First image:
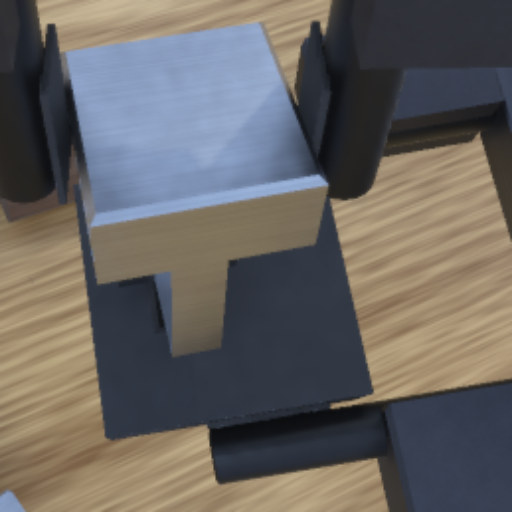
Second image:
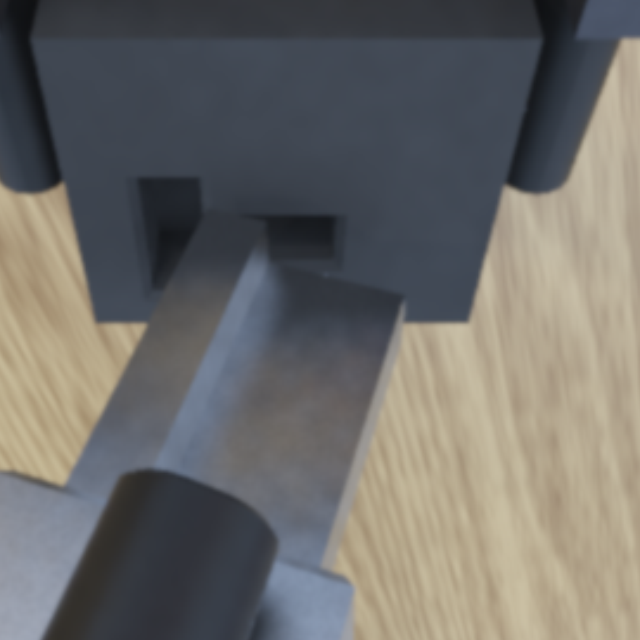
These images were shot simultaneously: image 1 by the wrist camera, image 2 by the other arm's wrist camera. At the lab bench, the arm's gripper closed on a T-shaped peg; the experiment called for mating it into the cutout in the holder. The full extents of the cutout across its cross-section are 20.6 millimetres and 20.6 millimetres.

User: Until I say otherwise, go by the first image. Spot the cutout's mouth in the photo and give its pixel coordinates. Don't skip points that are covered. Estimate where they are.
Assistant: (173,265)
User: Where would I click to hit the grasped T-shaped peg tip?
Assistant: (183,297)
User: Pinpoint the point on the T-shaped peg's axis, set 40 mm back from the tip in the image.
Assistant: (184,145)
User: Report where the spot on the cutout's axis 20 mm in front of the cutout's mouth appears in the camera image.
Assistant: (173,238)
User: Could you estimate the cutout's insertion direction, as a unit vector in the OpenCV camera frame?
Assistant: [0.00, 0.33, 0.94]
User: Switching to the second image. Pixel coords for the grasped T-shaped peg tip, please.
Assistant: (306,295)
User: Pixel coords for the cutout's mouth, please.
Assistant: (240,244)
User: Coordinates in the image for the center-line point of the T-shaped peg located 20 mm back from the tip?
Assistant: (240,464)
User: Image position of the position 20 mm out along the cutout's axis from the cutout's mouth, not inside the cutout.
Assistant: (236,413)
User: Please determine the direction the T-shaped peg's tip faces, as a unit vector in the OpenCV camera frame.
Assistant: [0.33, -0.66, 0.67]
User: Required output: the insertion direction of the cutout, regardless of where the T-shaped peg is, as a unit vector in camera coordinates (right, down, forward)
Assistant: [0.00, -0.74, 0.68]
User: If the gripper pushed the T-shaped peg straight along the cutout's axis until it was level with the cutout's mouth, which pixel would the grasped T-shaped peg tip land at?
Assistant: (305,241)
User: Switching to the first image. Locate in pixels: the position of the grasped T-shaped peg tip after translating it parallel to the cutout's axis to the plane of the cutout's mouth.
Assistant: (182,304)
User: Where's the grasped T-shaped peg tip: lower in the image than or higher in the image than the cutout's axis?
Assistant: Lower
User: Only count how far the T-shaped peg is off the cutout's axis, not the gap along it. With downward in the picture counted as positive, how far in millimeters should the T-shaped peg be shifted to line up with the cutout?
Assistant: -7 mm
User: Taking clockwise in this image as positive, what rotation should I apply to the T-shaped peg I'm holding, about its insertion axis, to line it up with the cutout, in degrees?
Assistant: +3°
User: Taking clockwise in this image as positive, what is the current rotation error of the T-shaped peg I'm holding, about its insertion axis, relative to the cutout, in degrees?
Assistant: -3°
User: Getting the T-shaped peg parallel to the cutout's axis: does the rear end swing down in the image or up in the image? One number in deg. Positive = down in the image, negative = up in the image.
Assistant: 19
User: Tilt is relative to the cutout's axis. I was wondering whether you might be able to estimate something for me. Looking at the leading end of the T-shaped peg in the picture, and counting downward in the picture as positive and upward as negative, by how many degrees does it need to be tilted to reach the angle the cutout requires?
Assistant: -19°
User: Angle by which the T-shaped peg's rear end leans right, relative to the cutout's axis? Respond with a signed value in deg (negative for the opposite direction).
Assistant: 0
